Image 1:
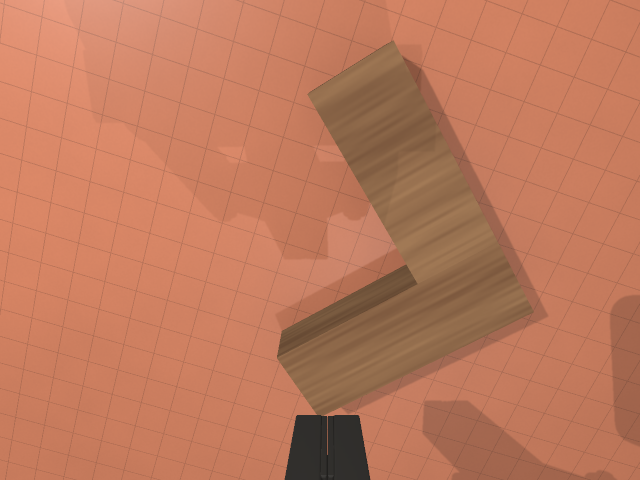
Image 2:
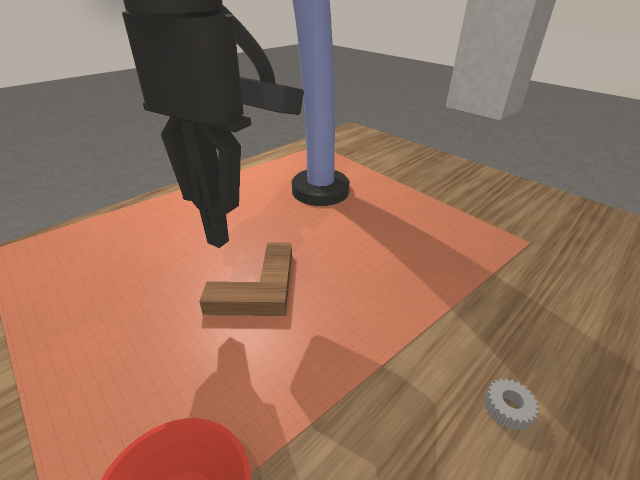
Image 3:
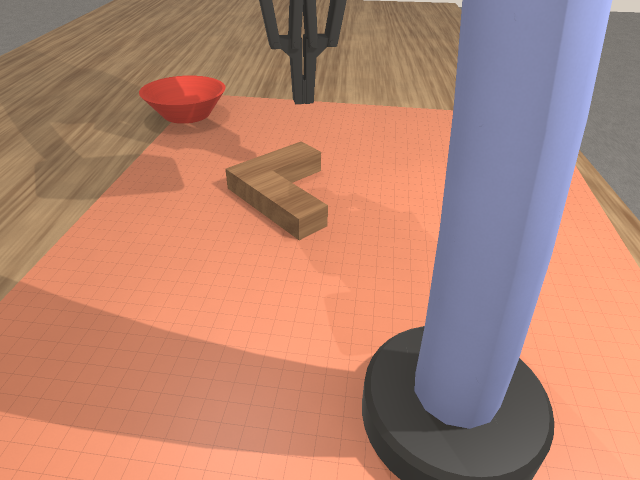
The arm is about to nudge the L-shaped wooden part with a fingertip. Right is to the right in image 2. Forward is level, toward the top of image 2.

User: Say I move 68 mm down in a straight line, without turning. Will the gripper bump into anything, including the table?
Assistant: Yes
